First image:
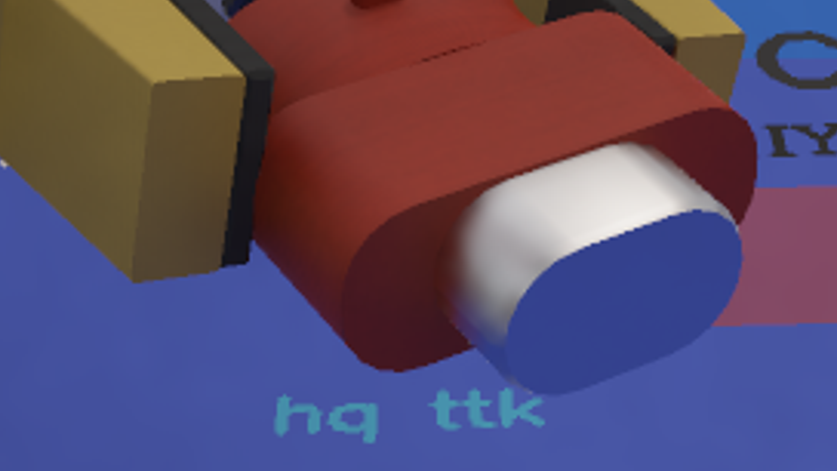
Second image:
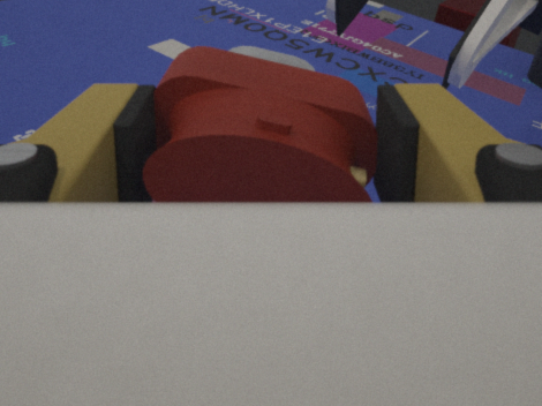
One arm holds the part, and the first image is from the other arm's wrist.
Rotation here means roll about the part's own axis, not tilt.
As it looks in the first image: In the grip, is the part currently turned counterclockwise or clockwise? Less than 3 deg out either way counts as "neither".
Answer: Counterclockwise
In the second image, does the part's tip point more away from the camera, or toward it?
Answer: Away
